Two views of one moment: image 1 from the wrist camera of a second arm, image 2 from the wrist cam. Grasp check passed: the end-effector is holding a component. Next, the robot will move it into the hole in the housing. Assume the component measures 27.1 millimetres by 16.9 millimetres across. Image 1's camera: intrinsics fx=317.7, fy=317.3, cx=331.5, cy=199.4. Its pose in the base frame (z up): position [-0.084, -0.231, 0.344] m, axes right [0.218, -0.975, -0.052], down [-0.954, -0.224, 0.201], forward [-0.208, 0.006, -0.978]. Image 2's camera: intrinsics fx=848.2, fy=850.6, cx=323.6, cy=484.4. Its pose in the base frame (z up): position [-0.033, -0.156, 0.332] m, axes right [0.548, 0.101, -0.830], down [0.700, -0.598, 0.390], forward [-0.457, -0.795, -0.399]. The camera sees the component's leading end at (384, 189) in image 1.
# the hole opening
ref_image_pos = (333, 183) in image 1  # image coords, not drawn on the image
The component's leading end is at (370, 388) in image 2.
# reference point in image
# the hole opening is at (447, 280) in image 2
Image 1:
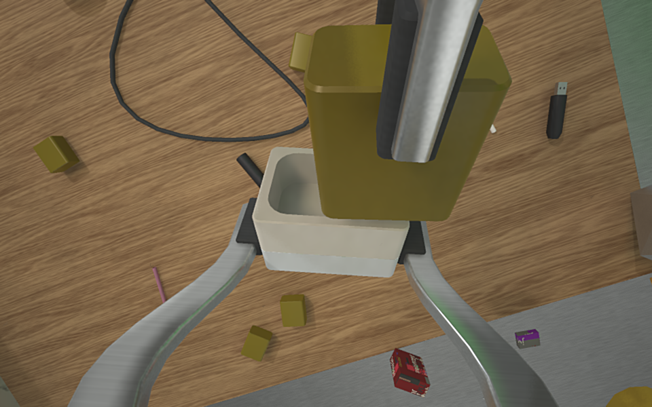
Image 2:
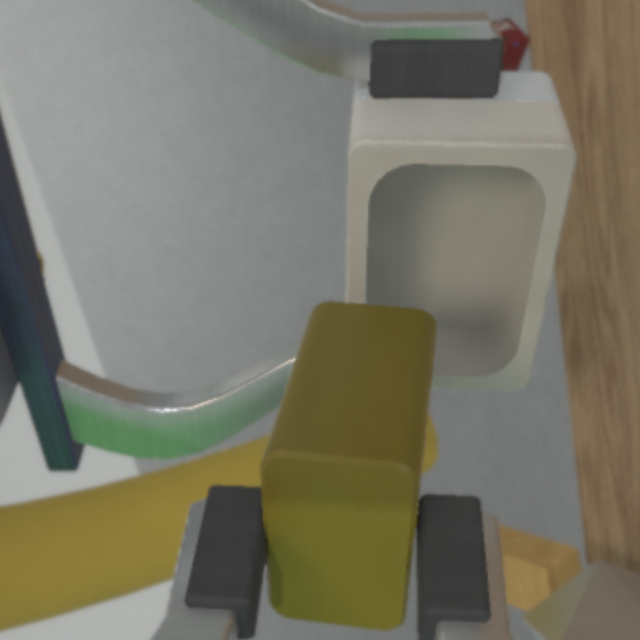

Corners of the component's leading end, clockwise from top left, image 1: (328, 161), (439, 163), (449, 220), (323, 217)
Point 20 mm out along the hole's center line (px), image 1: (335, 120)
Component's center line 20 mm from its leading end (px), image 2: (350, 482)
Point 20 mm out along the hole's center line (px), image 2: (454, 370)
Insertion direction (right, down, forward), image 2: [0.06, -0.71, 0.70]
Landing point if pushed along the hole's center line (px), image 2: (371, 347)
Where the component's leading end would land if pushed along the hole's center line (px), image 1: (378, 215)
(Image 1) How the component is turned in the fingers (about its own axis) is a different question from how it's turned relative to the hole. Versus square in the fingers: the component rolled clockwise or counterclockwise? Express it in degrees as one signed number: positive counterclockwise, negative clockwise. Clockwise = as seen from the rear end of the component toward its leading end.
0
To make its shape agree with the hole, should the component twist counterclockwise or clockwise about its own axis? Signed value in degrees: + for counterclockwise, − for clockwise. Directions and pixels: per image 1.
0
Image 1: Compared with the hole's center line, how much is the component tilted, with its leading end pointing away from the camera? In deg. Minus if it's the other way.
6
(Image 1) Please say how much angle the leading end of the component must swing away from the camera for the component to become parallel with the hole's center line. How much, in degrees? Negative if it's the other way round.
-6
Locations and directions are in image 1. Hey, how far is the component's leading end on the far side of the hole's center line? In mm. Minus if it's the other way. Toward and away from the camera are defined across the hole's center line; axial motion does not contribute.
-9
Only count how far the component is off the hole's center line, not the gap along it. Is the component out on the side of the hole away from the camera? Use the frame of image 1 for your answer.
No
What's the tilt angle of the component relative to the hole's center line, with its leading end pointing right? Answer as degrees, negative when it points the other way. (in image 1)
3
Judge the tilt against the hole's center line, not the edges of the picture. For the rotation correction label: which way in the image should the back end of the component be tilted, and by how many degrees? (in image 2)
Right, 5°
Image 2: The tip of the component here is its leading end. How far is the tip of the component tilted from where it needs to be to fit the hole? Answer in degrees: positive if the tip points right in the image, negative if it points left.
+5°
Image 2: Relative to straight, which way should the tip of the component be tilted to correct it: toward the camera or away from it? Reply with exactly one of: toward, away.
toward
